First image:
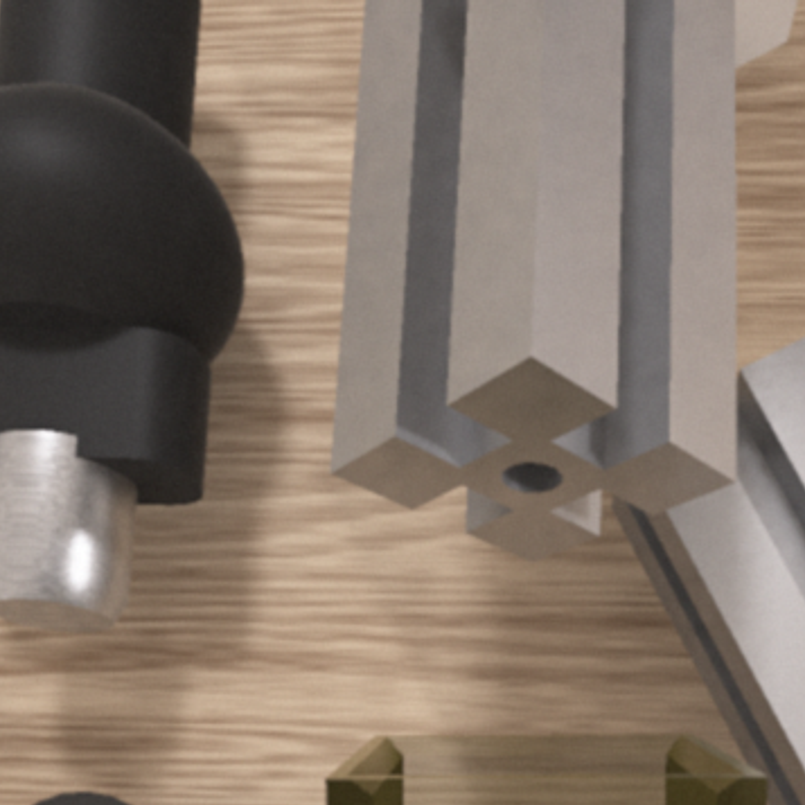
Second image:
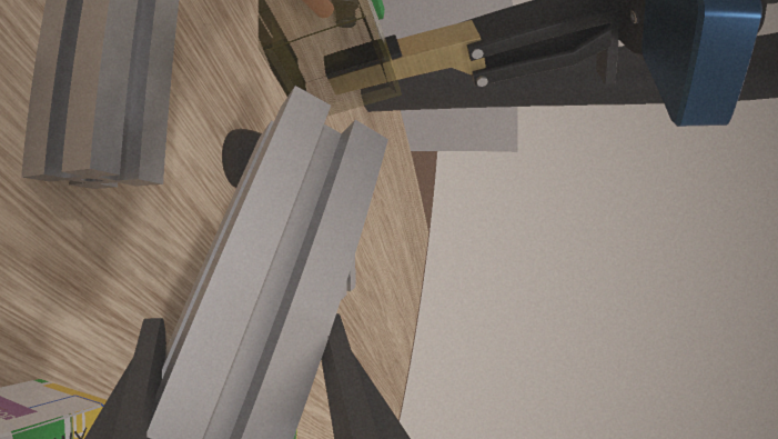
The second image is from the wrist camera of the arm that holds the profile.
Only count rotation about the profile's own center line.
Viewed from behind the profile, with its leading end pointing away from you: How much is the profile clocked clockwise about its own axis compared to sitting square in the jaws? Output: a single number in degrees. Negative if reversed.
+19

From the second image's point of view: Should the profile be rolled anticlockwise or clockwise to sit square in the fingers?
Anticlockwise

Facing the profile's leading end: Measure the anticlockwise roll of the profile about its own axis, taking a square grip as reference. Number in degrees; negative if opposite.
+19
